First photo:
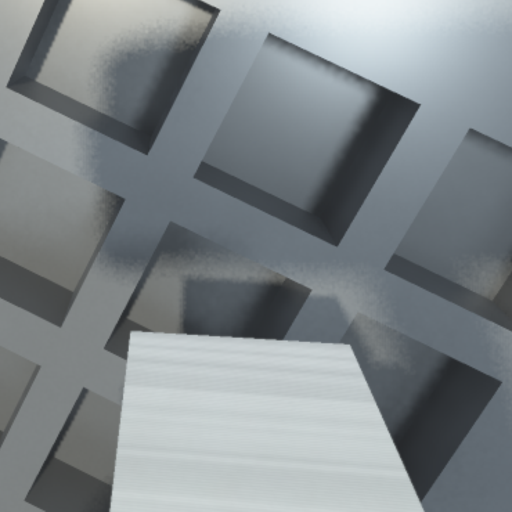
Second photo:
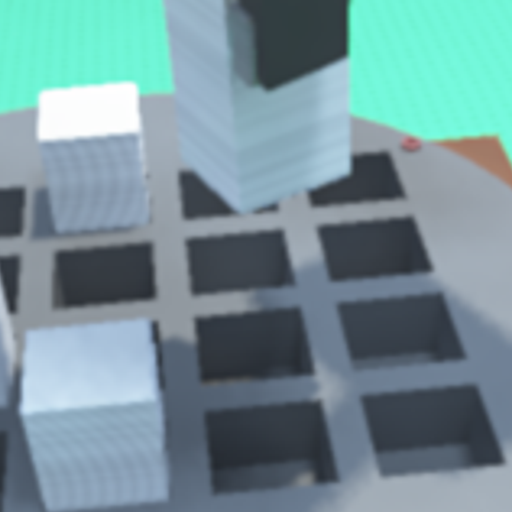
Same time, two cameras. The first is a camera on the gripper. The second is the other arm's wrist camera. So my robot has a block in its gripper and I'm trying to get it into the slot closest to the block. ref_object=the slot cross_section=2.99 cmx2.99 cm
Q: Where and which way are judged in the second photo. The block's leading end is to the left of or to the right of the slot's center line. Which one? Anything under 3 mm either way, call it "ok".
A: right

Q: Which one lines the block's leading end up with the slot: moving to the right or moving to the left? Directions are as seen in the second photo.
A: left

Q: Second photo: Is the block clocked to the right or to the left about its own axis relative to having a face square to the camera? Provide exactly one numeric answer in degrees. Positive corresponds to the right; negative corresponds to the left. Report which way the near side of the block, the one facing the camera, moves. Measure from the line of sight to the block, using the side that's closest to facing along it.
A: 29

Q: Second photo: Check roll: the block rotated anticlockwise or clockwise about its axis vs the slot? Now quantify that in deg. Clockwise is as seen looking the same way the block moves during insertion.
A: anticlockwise, 24 deg

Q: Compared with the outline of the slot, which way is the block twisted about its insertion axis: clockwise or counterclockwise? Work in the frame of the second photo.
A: It's twisted counterclockwise.

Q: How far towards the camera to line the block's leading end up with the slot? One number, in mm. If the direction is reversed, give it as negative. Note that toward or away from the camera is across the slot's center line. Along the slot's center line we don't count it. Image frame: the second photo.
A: 0
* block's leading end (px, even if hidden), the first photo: (231, 430)
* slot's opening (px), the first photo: (205, 320)
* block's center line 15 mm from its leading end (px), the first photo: (239, 495)
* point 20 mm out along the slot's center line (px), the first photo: (207, 363)
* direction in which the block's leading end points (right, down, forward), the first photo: [0.14, -0.25, 0.96]
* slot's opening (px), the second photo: (252, 344)
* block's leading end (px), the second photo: (264, 169)
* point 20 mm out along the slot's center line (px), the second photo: (249, 281)
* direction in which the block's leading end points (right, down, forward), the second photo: [0.08, 0.66, 0.75]
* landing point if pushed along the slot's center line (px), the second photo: (270, 343)
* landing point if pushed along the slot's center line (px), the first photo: (217, 299)
